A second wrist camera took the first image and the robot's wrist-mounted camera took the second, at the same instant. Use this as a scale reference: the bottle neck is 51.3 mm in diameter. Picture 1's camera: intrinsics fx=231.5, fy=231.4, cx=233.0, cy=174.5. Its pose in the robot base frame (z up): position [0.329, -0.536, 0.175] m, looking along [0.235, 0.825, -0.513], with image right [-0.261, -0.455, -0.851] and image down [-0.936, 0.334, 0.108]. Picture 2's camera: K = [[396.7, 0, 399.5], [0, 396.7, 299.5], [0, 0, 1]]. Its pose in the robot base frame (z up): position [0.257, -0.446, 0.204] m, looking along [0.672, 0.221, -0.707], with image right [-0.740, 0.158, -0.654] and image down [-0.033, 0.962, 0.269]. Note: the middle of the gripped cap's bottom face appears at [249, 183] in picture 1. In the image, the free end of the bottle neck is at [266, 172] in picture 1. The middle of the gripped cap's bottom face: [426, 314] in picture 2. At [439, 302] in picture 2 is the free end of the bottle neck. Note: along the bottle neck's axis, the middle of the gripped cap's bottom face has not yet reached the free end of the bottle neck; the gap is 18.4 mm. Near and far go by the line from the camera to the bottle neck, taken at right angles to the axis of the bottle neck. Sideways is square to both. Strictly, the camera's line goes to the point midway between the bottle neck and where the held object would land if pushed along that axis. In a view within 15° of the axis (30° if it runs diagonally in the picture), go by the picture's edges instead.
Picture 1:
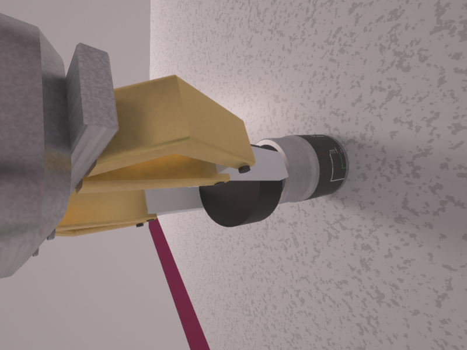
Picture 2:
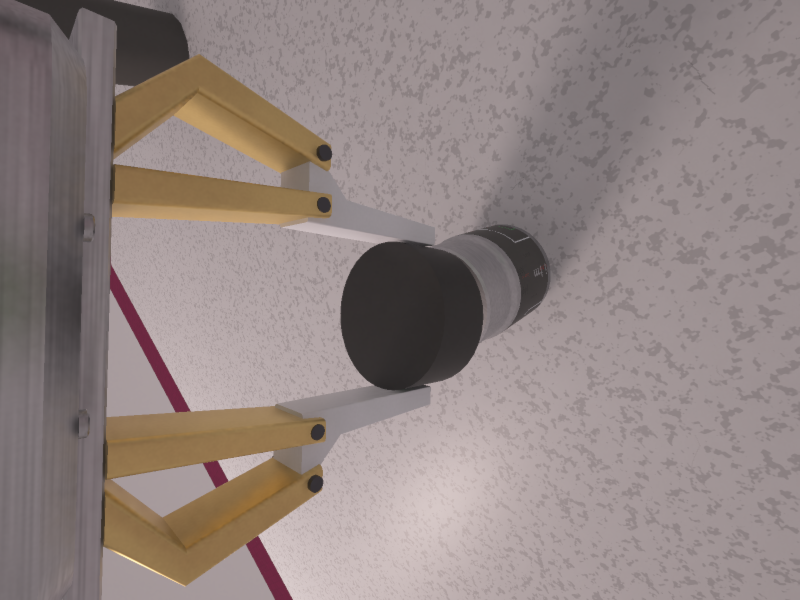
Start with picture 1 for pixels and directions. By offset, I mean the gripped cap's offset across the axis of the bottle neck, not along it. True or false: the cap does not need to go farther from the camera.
False
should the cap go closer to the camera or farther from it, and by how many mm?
farther from the camera, 1.5 mm
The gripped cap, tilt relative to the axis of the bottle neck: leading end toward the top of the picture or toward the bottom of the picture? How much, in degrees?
Down, 6°
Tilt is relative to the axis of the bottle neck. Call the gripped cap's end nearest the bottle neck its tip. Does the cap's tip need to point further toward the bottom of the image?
No
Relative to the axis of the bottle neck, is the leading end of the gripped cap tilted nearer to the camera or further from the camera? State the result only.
Further
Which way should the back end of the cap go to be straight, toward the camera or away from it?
Away from the camera, by 16°.
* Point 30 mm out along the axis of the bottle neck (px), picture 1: [232, 176]
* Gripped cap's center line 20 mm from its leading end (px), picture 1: [229, 183]
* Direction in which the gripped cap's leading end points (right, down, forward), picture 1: [0.69, 0.02, 0.72]
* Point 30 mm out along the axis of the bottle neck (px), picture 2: [396, 322]
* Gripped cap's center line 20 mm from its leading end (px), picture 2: [392, 315]
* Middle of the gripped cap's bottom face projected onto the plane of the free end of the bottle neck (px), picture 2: [451, 302]
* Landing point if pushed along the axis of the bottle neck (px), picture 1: [268, 180]
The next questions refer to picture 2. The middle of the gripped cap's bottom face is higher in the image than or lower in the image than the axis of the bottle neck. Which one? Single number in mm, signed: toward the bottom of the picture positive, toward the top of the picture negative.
+2.5
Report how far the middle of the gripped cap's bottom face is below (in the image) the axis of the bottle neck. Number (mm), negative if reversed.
+2.5
